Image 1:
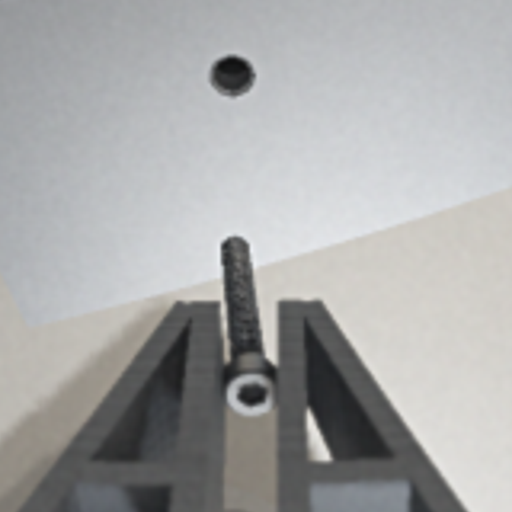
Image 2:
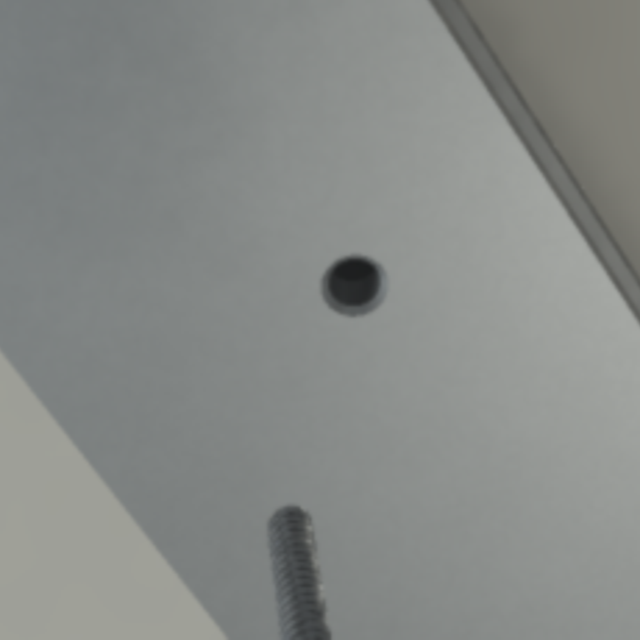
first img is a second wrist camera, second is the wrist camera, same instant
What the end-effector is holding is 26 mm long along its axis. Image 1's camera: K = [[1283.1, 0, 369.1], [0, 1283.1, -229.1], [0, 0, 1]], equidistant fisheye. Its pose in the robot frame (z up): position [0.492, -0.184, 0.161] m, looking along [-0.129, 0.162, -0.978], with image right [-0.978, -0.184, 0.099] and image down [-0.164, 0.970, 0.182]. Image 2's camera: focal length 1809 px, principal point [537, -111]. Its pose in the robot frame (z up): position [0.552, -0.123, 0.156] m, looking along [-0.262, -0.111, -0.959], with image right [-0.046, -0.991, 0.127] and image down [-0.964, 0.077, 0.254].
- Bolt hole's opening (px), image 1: [232, 76]
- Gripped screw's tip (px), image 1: [234, 248]
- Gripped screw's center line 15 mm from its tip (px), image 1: [243, 324]
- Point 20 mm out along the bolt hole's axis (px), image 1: [232, 154]
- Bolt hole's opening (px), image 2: [354, 285]
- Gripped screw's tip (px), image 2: [289, 523]
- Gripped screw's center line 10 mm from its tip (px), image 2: [303, 625]
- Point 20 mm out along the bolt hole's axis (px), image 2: [363, 418]
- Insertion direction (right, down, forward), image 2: [-0.13, -0.25, 0.96]
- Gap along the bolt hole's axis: 30 mm
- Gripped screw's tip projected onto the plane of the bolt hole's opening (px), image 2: [290, 304]
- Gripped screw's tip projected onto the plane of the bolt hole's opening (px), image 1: [234, 116]
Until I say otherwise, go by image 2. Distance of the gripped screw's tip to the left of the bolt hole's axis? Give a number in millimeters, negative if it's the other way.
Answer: 5
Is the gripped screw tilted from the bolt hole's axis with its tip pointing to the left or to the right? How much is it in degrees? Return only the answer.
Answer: 5 degrees left
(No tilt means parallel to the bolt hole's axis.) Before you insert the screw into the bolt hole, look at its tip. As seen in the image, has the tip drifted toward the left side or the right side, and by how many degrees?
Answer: The left side, 5 degrees
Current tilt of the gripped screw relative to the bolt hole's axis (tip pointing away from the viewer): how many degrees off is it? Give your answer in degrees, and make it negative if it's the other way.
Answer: -2
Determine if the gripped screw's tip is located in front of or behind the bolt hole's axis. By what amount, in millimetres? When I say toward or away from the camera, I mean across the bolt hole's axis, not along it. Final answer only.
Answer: 1 mm behind
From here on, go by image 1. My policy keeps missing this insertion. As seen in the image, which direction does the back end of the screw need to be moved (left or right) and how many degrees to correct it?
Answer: Left, 3 degrees
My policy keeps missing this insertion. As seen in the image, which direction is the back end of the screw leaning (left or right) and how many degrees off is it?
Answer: Right, 3 degrees
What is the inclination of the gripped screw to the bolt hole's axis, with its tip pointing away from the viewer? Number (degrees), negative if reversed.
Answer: 5
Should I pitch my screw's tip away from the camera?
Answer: No.
